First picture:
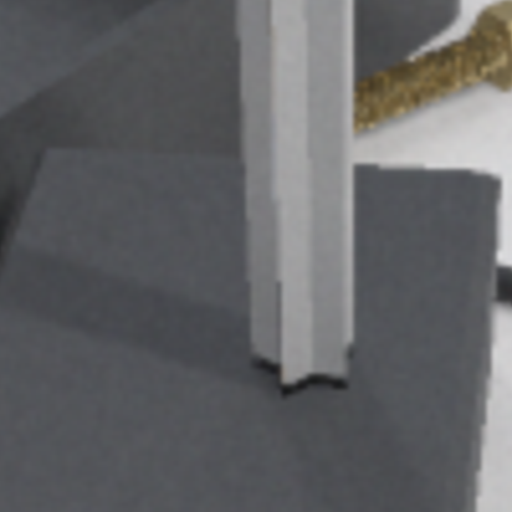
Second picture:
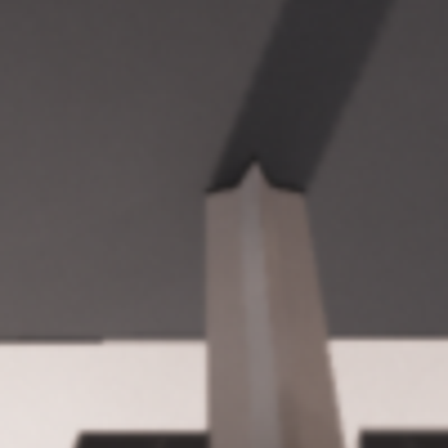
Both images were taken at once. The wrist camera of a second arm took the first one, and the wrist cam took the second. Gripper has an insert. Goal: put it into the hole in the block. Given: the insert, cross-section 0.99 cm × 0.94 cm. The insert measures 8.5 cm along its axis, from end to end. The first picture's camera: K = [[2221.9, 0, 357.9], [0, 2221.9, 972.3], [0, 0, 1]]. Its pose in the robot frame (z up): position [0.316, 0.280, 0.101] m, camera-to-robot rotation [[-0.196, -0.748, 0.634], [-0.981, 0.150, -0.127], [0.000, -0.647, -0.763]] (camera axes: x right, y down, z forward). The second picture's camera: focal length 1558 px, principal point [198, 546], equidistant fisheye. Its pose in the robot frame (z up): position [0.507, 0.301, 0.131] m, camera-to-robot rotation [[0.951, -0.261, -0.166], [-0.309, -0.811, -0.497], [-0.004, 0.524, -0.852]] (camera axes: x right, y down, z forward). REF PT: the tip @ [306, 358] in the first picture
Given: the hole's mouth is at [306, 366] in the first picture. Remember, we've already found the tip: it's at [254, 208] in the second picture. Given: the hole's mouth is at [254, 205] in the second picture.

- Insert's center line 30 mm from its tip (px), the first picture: [300, 56]
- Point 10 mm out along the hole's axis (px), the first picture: [304, 274]
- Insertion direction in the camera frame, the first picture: [0.00, 0.65, 0.76]
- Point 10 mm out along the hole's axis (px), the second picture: [257, 238]
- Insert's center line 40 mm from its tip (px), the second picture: [268, 371]
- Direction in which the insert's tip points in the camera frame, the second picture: [0.00, -0.52, 0.85]
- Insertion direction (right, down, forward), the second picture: [0.00, -0.52, 0.85]
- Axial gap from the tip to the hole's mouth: 1 mm
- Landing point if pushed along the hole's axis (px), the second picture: [254, 205]
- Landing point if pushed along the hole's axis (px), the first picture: [306, 366]
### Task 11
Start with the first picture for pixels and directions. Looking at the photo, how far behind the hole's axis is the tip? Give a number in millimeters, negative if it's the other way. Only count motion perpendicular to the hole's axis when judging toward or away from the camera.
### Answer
0
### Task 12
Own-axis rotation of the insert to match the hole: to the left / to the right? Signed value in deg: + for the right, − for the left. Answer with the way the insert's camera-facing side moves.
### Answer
0
